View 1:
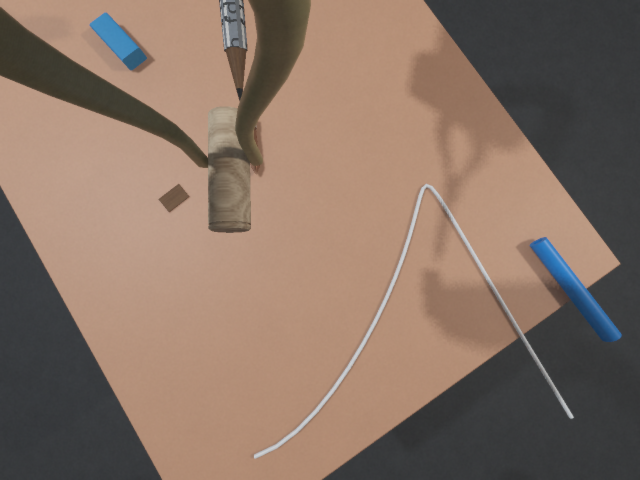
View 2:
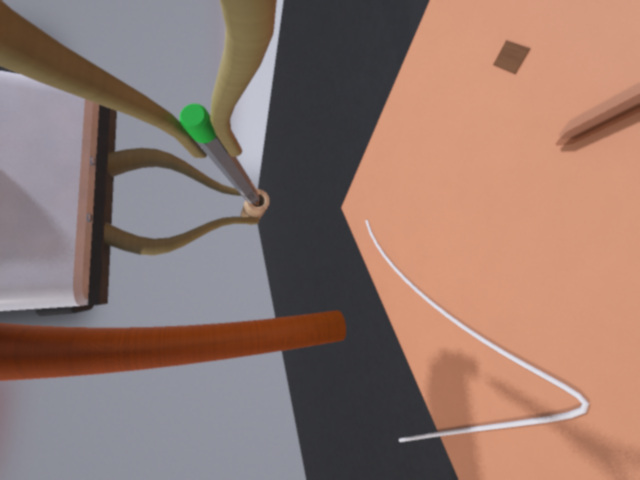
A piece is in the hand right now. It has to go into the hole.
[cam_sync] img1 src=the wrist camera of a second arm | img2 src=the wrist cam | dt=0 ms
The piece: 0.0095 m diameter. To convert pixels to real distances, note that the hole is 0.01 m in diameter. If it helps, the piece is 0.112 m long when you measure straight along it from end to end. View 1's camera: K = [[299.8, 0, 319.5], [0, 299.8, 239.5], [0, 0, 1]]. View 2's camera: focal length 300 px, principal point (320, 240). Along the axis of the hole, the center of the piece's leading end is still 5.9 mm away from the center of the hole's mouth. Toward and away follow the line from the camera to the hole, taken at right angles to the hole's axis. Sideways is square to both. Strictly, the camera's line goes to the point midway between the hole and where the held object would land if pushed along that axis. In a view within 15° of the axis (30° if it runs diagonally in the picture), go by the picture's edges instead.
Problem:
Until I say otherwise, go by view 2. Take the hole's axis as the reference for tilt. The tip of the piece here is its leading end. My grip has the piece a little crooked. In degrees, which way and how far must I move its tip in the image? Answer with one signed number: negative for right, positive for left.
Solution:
16.6°
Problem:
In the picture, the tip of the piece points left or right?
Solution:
right
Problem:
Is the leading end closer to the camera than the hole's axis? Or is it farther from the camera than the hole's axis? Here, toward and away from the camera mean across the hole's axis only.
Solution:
closer
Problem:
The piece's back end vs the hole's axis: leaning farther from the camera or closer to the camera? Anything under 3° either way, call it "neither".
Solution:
closer
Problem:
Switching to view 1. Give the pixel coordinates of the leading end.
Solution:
(240, 101)
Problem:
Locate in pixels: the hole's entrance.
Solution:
(228, 116)
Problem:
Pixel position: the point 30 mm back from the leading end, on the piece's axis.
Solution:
(233, 18)
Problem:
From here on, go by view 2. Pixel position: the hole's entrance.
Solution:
(258, 200)
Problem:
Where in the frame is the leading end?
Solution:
(258, 204)
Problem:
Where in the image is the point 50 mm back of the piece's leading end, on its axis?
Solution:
(240, 180)
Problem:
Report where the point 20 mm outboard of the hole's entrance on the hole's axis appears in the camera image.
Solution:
(262, 191)
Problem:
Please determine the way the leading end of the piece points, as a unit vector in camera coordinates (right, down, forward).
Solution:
[-0.01, 0.15, 0.99]
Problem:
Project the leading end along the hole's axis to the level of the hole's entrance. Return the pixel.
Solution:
(257, 207)
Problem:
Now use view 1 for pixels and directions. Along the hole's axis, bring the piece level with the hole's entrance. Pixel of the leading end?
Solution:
(240, 114)
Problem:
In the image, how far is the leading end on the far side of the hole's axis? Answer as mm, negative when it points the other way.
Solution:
-2.2
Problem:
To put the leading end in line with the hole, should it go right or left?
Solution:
left
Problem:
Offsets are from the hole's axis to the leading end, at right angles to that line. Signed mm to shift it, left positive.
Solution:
4.8 mm
